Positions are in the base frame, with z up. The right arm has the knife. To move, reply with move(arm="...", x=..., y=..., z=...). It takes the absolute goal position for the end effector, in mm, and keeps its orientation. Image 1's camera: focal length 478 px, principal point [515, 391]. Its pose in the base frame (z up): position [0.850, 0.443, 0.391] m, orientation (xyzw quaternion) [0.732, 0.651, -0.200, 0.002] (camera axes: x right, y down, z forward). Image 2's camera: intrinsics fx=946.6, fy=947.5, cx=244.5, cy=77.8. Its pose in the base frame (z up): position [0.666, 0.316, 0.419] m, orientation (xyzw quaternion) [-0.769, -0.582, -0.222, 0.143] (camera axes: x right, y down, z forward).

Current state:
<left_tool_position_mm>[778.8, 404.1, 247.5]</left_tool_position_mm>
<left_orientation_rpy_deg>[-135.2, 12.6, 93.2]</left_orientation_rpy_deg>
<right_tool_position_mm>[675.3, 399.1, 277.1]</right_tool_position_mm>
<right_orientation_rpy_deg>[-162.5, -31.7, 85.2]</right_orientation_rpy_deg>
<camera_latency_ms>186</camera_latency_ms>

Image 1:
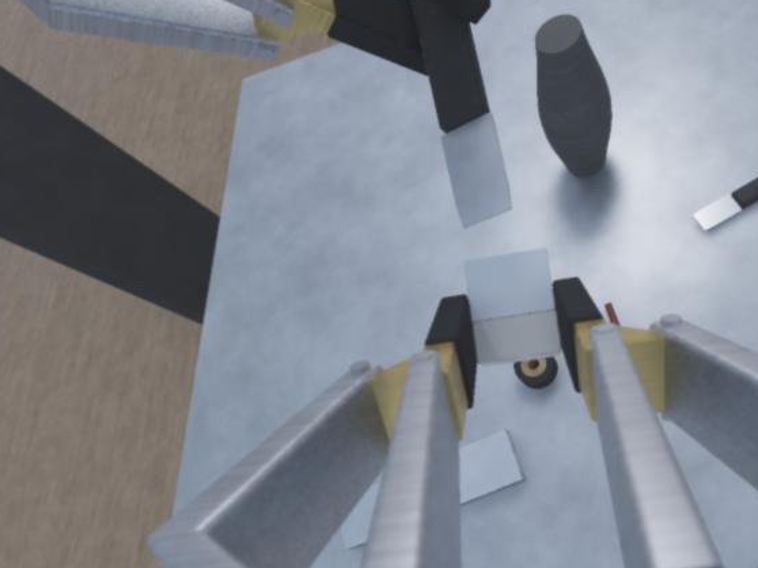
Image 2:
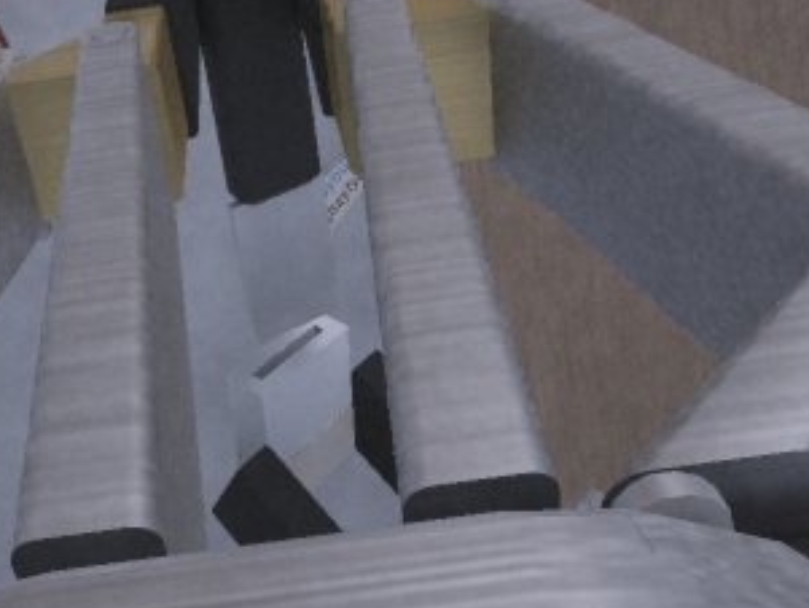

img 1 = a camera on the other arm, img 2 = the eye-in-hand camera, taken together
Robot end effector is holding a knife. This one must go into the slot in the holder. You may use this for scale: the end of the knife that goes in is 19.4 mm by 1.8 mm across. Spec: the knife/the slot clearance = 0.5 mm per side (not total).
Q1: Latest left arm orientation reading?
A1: [-135.2, 12.6, 93.2]

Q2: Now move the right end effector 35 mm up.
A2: move(arm="right", x=675.3, y=399.1, z=312.1)
